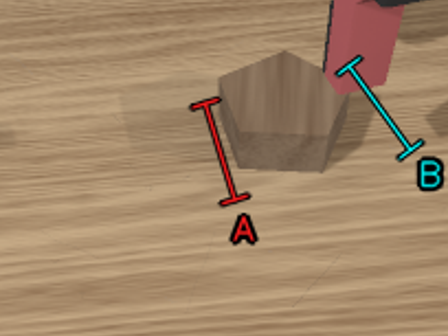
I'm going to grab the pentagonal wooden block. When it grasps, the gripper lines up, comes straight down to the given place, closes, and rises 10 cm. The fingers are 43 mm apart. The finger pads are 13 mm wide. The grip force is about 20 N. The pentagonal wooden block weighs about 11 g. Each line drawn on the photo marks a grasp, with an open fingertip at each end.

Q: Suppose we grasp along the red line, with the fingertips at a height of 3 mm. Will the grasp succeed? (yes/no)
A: no
